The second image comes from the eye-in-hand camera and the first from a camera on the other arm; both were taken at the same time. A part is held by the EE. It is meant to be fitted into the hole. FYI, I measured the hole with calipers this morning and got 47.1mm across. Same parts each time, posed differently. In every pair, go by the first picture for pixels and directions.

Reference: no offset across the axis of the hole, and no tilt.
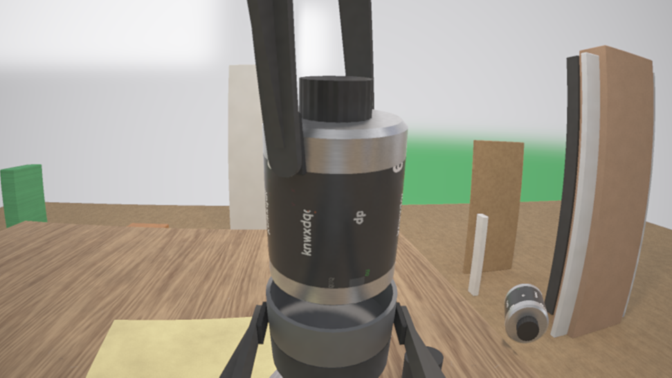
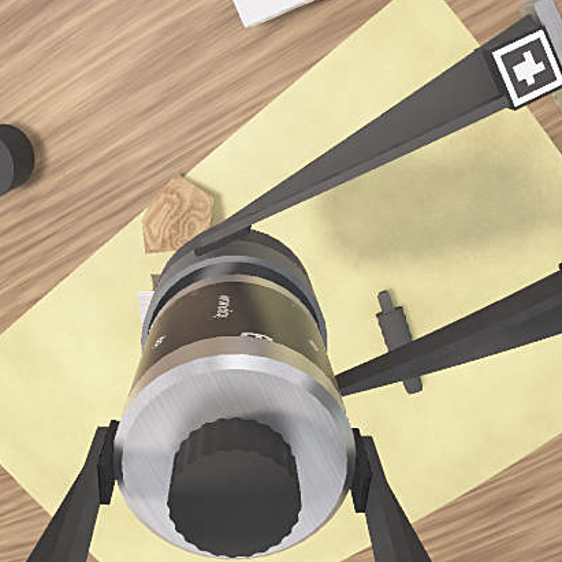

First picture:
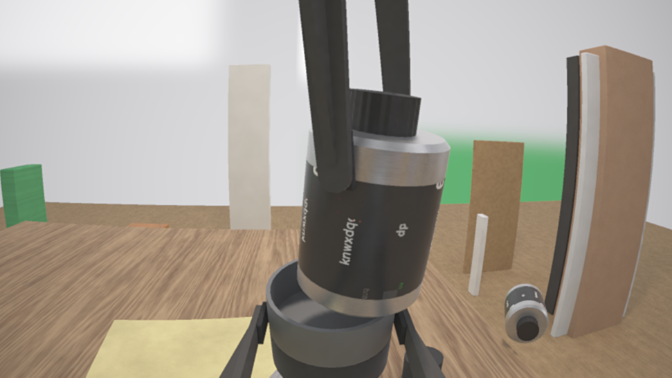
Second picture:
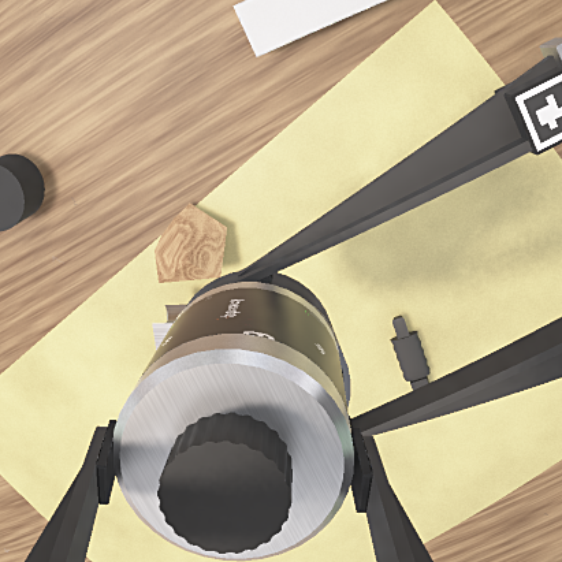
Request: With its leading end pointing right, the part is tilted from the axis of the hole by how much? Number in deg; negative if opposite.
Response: -5
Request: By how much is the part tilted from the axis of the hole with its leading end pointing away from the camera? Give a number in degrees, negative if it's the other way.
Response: -4
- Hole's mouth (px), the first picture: (331, 287)

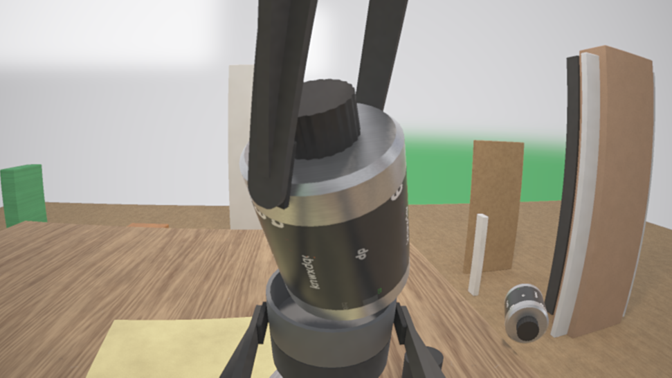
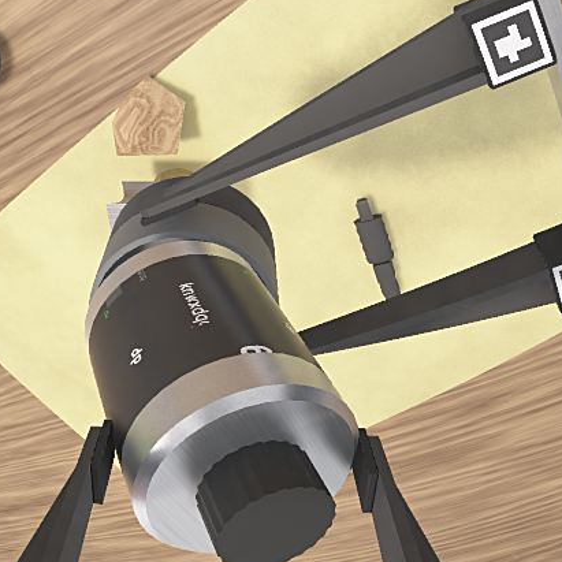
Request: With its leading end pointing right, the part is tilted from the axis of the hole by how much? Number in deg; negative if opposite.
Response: 10
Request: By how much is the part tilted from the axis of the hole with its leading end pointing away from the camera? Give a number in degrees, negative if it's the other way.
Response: 17
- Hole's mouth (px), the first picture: (331, 287)

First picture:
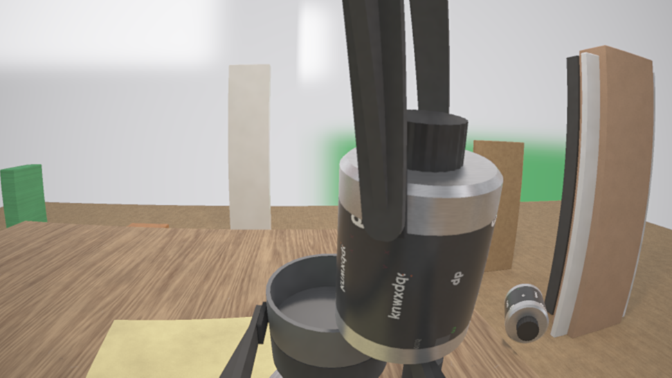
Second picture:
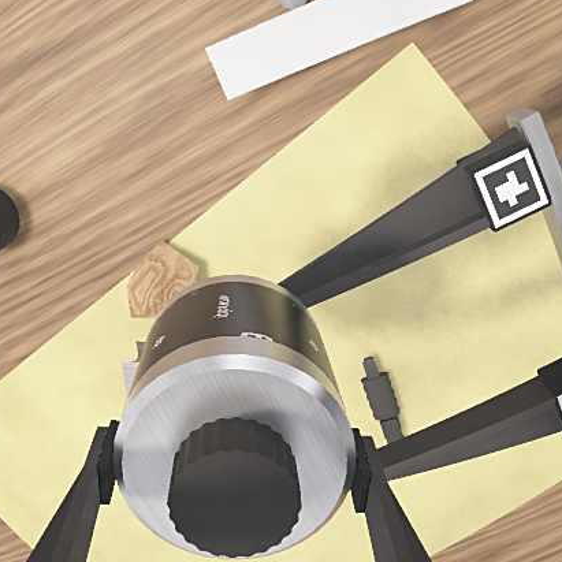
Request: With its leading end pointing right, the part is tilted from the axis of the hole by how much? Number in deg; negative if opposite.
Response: 0
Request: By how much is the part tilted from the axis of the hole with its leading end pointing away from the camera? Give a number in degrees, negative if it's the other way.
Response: 0
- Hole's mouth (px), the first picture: (331, 287)

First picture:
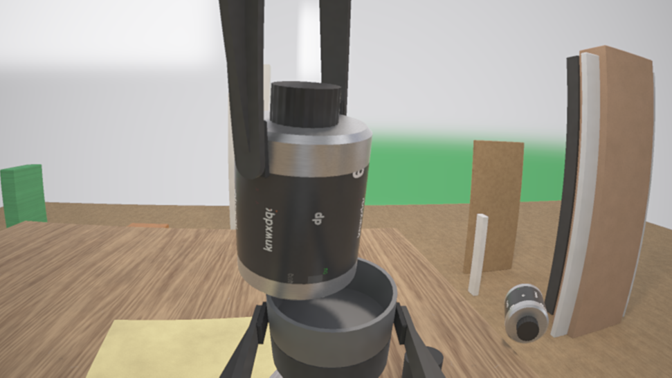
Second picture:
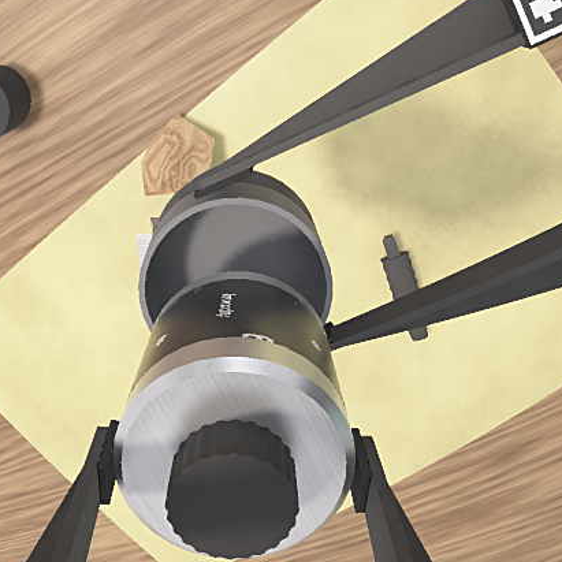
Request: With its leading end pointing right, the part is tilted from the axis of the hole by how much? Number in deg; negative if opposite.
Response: -3
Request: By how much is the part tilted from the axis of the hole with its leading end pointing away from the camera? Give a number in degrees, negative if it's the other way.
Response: 1
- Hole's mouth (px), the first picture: (331, 287)
